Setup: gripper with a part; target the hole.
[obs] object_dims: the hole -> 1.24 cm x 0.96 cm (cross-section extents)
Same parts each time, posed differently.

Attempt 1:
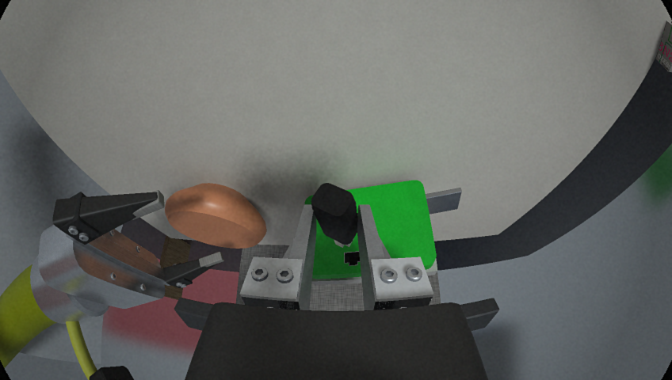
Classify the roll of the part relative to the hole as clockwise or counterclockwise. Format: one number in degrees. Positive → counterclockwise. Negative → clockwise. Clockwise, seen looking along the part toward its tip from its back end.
-30

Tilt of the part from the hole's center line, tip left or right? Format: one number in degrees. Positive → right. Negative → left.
-9

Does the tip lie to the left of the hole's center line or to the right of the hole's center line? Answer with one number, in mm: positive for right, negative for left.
-0.2

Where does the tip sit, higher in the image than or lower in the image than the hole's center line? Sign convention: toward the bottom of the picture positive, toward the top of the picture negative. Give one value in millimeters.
-5.5

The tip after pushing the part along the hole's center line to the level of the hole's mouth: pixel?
x=352, y=249

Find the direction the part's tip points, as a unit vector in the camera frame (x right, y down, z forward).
[0.13, 0.53, 0.84]

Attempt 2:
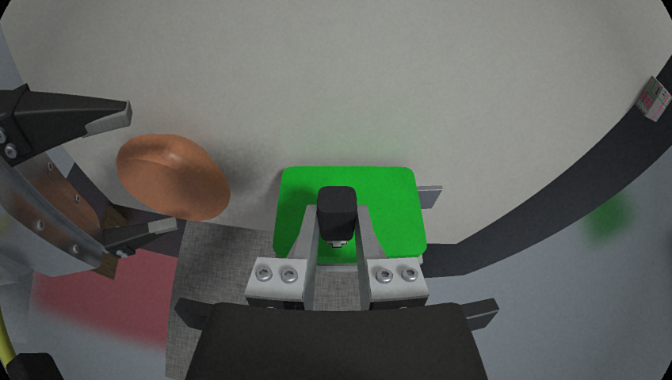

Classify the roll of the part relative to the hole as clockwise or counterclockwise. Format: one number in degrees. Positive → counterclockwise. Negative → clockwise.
0

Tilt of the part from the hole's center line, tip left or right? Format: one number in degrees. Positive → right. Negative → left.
0

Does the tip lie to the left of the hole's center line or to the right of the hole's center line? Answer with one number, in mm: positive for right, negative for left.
0.0

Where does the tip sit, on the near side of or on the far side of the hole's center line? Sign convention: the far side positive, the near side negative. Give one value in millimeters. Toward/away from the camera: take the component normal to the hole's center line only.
0.2

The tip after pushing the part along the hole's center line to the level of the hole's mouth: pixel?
x=336, y=238

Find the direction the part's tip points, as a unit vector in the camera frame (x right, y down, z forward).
[0.00, 0.53, 0.85]

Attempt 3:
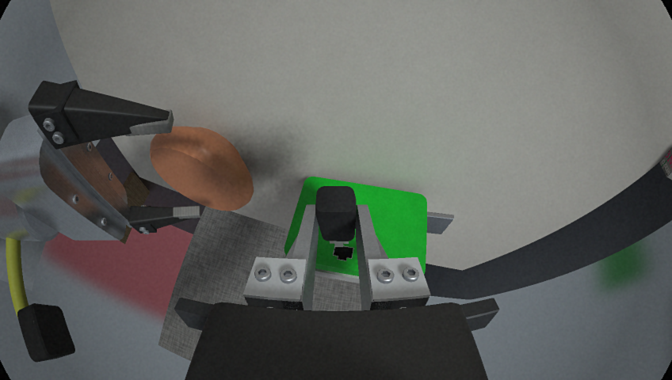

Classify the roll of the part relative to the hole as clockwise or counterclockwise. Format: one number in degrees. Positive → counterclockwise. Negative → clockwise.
9

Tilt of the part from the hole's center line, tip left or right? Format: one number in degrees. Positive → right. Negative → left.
3

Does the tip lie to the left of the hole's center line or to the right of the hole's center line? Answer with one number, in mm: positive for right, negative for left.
-3.0

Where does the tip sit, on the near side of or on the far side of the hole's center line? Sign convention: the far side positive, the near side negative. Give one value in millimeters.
3.6

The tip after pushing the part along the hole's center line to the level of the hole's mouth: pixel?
x=339, y=246

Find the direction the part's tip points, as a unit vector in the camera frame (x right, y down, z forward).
[0.05, 0.53, 0.85]

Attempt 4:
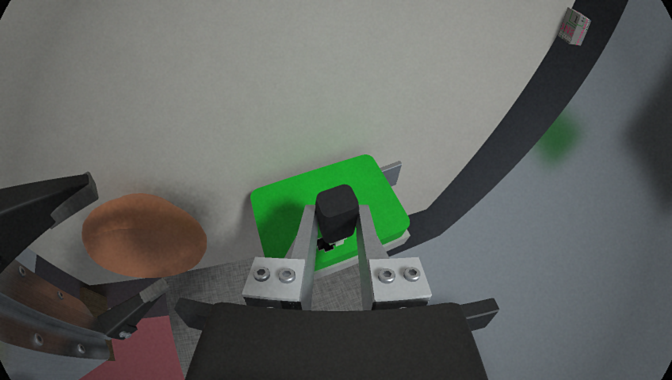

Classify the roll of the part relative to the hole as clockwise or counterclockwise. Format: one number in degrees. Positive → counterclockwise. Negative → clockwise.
0

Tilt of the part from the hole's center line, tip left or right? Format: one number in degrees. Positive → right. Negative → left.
0

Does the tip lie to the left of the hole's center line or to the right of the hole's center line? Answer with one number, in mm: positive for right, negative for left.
6.5

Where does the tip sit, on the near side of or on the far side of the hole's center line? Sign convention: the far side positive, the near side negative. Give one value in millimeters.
1.6

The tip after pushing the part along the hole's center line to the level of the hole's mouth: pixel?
x=336, y=239

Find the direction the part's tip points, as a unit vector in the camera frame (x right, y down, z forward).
[-0.01, 0.50, 0.86]

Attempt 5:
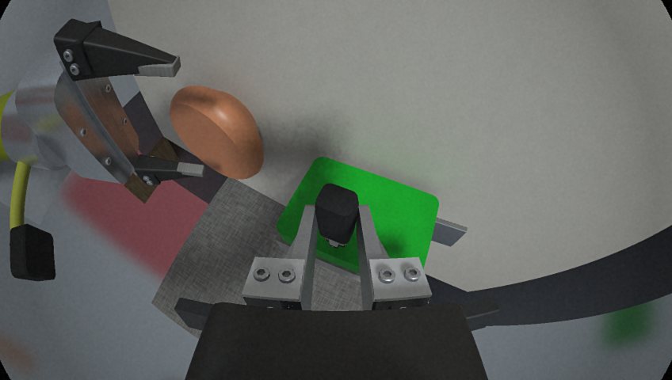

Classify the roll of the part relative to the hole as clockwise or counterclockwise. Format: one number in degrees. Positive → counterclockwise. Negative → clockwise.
0

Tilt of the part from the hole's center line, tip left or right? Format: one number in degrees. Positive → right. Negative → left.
0

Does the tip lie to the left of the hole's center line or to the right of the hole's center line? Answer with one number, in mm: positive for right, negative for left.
0.0

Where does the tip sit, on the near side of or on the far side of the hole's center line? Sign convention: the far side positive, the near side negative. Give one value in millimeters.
-0.3

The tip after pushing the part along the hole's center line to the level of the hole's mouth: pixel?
x=336, y=238

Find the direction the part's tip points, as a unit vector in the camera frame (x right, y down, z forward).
[0.00, 0.53, 0.85]

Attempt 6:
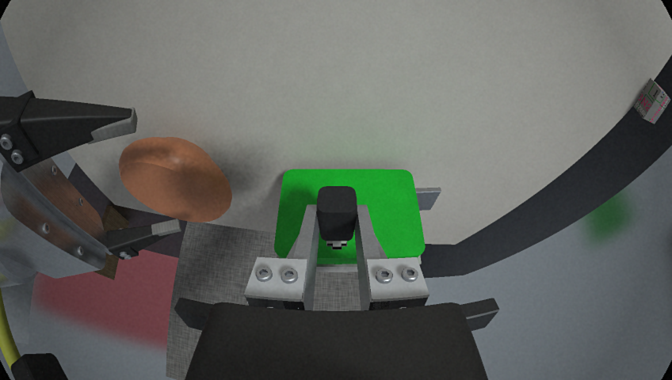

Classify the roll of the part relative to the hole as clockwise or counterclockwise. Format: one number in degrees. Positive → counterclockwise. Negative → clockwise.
0

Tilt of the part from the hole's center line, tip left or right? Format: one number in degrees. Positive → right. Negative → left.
0

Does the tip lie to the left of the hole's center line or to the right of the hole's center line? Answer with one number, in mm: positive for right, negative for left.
0.0

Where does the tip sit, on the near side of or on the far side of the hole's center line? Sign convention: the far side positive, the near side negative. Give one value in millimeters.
0.0

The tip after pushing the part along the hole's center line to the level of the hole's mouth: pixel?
x=336, y=240

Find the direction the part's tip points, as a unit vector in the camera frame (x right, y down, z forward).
[0.00, 0.53, 0.85]

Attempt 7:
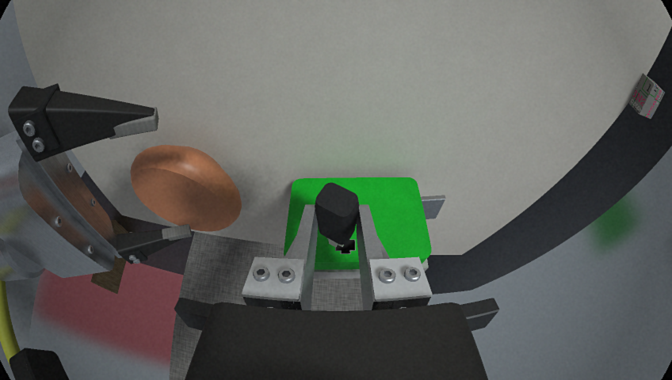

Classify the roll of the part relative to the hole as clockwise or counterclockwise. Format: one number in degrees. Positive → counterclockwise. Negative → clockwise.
-30

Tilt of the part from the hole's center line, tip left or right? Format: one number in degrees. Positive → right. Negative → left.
-1

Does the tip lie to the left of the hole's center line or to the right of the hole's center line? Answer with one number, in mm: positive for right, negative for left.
-5.3

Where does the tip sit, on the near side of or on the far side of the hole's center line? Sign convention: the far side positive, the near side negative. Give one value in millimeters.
1.2

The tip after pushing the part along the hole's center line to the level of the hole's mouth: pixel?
x=337, y=243

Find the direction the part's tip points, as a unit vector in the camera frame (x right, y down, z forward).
[0.00, 0.53, 0.85]
